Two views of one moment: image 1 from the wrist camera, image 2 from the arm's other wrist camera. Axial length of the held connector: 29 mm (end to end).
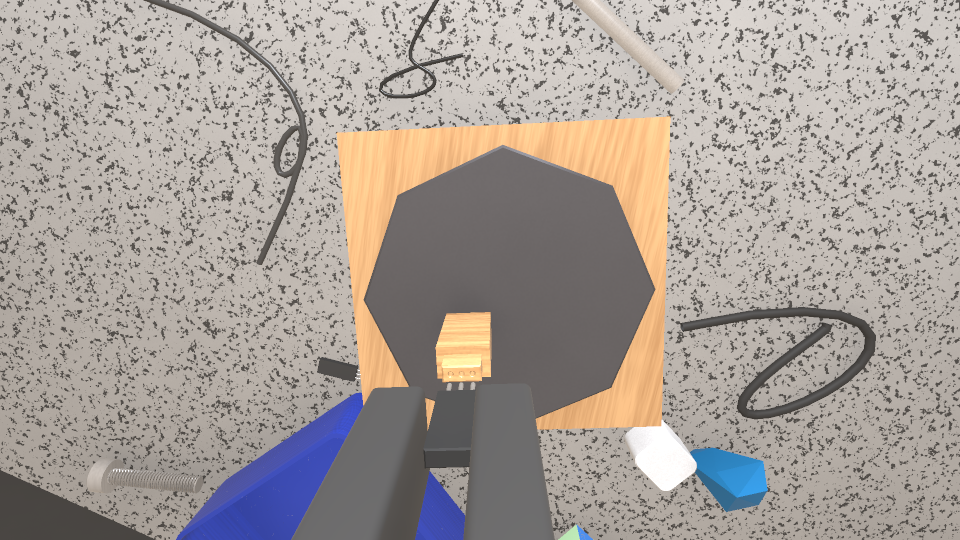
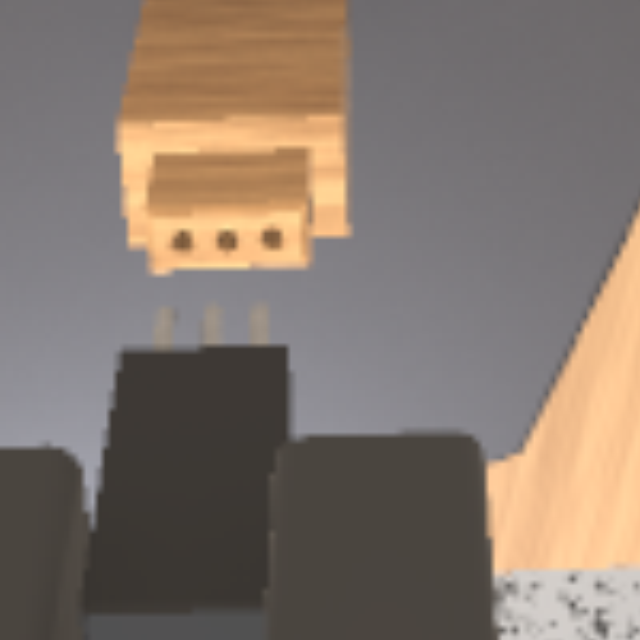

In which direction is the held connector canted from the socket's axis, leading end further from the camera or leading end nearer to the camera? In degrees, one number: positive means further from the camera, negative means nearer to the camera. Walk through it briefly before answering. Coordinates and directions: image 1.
If it were straight, the held connector would be seen about 25° from end-on
It's seen about 25° from end-on
Its rear end leans 25 - 25 = 0°
So: 0
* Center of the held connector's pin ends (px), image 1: [461, 384]
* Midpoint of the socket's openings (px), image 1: [461, 374]
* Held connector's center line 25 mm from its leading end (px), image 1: [452, 446]
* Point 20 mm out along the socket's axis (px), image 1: [454, 416]
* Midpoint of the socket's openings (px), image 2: [227, 240]
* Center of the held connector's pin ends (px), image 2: [213, 312]
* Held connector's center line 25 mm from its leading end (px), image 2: [184, 590]
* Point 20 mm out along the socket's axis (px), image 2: [207, 433]
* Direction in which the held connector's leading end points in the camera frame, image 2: [-0.02, -0.58, 0.81]
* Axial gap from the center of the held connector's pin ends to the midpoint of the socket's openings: 7.0 mm
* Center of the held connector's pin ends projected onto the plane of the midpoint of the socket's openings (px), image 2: [220, 249]
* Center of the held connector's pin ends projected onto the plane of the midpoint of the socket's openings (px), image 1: [463, 371]
